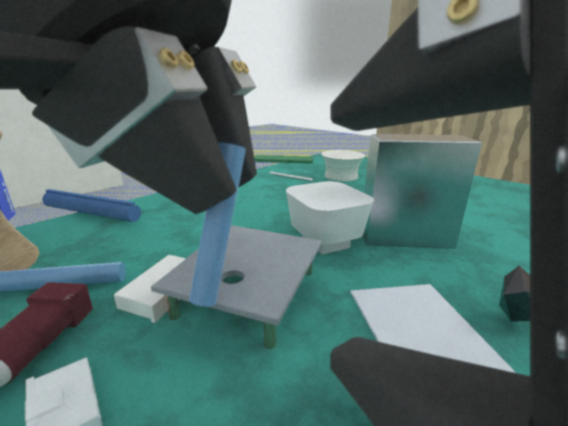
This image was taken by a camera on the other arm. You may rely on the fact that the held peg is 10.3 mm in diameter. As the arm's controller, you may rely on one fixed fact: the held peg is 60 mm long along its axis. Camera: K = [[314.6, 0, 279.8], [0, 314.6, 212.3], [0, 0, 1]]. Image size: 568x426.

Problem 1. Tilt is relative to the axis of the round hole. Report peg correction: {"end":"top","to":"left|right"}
{"end":"top","to":"left"}
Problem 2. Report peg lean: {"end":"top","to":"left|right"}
{"end":"top","to":"right"}
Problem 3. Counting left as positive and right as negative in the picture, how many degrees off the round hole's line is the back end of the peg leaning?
-15°
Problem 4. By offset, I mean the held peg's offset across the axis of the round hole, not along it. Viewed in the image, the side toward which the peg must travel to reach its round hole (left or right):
Right
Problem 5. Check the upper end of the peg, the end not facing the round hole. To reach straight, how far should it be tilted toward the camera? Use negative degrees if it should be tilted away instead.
16°
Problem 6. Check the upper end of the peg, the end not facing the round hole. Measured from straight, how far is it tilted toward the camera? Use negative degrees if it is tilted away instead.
-16°
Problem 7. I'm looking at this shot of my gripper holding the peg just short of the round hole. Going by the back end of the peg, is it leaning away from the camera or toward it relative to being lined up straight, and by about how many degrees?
Away from the camera, 16°
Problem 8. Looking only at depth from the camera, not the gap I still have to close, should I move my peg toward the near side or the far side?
Toward the far side.
